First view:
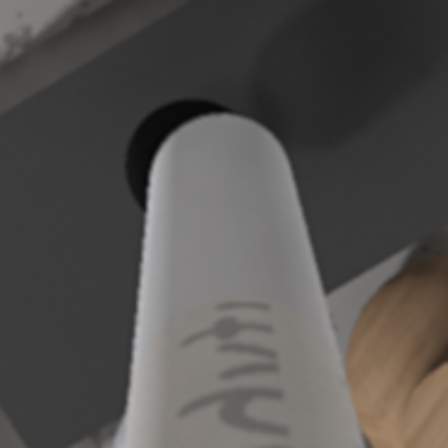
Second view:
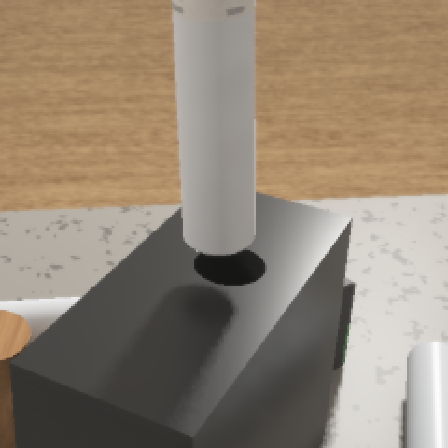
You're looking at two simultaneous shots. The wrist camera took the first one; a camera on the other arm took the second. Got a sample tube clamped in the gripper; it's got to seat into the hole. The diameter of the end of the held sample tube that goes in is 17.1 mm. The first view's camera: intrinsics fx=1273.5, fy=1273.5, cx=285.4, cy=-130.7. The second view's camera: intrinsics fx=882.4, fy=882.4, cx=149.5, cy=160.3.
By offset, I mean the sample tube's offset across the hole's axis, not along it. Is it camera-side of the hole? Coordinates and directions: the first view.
Yes.
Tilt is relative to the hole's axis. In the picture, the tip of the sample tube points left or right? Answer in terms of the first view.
left
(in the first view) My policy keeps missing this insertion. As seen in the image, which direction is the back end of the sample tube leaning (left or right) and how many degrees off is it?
Right, 4 degrees
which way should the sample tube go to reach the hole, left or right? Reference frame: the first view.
left
